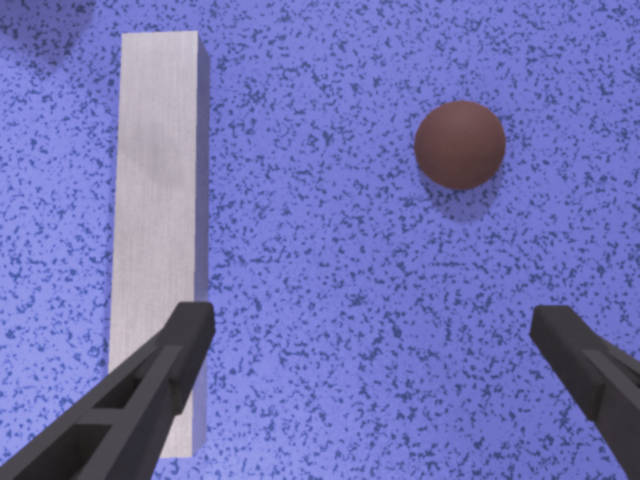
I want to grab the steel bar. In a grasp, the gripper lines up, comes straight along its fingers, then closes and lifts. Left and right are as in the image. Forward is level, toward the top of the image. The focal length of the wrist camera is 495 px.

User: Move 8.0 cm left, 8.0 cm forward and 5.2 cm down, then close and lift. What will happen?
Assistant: It swings in the fingers, since they grip too far from its center of mass.

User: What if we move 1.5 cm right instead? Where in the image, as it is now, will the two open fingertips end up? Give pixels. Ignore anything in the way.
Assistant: (276, 318) and (593, 321)

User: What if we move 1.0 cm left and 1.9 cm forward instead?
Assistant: (178, 240) and (484, 242)

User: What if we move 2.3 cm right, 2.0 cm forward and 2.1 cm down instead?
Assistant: (313, 248) and (576, 250)
